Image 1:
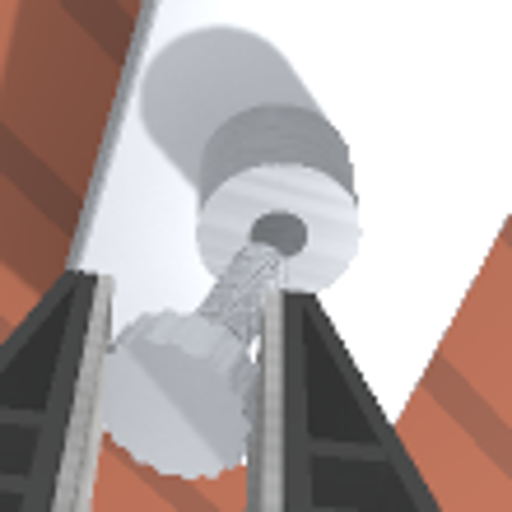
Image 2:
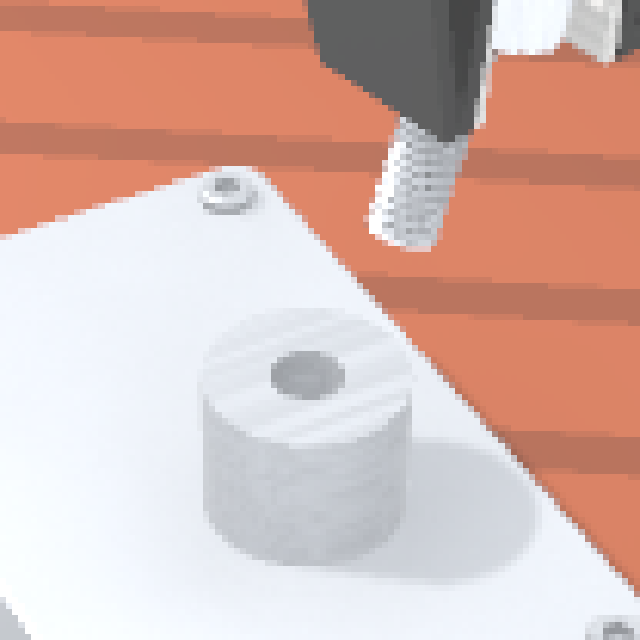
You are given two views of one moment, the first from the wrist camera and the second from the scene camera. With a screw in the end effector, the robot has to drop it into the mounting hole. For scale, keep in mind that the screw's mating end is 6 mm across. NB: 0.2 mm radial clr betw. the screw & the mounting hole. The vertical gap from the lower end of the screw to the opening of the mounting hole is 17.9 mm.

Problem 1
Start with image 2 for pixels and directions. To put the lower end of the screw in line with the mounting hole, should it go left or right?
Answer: left

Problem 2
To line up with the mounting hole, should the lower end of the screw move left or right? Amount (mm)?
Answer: 7 mm left

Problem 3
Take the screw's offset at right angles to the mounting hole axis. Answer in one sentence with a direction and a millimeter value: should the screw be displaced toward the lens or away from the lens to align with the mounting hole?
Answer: It should be displaced 3 mm away from the lens.

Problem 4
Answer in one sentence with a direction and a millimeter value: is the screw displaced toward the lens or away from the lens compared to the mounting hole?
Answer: It is displaced 3 mm toward the lens.

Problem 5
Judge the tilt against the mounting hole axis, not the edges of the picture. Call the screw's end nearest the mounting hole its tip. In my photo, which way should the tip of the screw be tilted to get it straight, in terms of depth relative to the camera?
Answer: Away from the camera

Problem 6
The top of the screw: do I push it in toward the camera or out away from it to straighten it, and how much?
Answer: In toward the camera, 15 degrees

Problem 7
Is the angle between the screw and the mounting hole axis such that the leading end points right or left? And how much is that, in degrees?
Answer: 14 deg left

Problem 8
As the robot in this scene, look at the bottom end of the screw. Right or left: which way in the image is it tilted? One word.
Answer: left
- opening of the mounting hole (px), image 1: (278, 236)
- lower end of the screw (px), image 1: (262, 269)
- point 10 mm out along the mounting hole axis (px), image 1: (281, 287)
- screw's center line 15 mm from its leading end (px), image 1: (205, 356)
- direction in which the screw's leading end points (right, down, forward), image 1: [0.43, -0.54, 0.72]
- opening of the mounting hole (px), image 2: (307, 374)
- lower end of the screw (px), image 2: (400, 233)
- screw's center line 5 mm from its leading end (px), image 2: (418, 176)
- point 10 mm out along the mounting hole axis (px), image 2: (309, 282)
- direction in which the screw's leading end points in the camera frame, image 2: [-0.27, 0.80, 0.53]
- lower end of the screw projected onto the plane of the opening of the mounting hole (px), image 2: (391, 404)
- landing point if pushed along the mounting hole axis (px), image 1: (259, 175)

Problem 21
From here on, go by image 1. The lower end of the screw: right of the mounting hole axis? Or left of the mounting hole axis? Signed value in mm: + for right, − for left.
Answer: -2

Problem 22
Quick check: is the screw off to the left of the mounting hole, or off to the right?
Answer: It's off to the left.
